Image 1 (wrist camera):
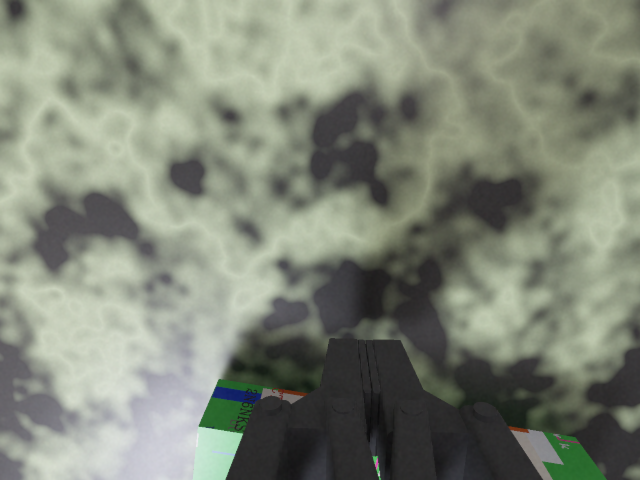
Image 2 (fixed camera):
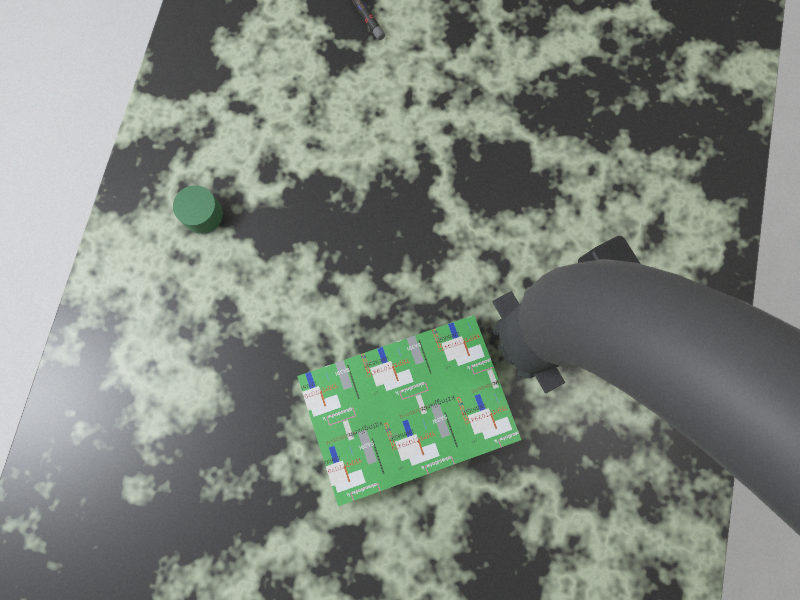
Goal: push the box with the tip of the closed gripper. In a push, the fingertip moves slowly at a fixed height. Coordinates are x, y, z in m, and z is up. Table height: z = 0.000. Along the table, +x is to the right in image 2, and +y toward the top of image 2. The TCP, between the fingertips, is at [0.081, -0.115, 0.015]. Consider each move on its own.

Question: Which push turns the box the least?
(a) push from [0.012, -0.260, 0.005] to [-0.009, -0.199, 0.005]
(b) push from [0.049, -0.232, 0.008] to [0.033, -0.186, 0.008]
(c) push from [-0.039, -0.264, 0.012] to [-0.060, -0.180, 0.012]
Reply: (a)
